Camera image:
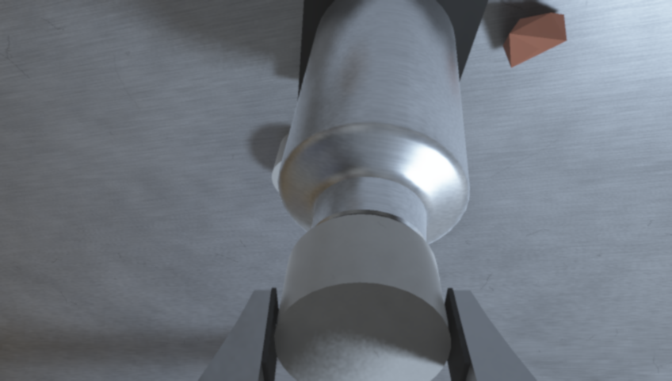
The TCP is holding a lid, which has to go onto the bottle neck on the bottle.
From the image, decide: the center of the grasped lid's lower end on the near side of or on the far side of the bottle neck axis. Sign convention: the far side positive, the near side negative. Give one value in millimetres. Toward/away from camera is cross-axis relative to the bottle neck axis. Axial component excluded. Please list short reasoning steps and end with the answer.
Leading end at [361, 274], bottle neck at [367, 249]
Gap along the axis ≈ 10.4 mm
Pushed straight on, it lands at [365, 236]
Its miss has a component of 13.2 px to the near side
Scale that way ≈ 2.56 px/mm
Offset = 13.2 / 2.56 = 5.2 mm
So: -5.2

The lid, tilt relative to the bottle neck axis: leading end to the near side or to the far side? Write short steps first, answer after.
If it were straight, the lid would be seen about 57° from end-on
It's seen about 43° from end-on
Its tail end leans 57 - 43 = 14° to the near side, so its leading end points to the far side
So: Far side

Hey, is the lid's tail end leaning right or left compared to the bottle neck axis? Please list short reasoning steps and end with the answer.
Leading end at [361, 274]
10 mm back along its center line: [361, 308]
If it were straight, that would be at [357, 315]
The difference has a component of 3.1 px right
At about 4.94 px/mm, that's 3.1 / 4.94 = 0.6 mm
Its tail end leans asin(0.6 / 10) = 3° that way, so its leading end points left
So: Right
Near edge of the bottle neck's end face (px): [370, 213]
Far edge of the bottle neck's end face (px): [364, 280]
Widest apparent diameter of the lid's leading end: 149 px
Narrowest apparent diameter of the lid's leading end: 112 px
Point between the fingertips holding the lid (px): [361, 306]
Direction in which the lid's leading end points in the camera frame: [0.04, -0.54, 0.84]
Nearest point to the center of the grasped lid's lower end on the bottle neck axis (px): [363, 287]
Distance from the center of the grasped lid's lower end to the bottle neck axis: 5.2 mm
